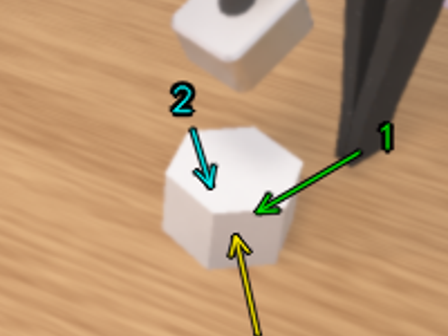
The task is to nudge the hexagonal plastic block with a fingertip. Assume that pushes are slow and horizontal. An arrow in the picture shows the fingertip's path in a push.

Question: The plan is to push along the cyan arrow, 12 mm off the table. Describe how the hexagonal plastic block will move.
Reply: It slides, and turns counterclockwise by about 25° (seen from above).
